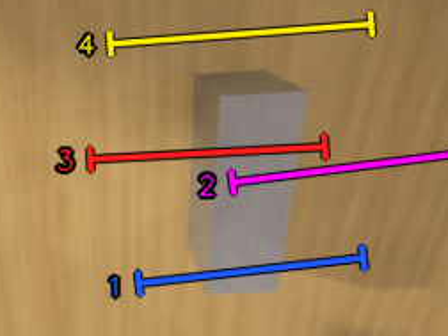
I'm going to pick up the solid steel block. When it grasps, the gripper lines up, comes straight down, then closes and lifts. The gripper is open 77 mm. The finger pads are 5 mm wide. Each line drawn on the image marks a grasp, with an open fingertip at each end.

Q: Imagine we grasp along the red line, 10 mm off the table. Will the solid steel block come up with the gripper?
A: Yes.
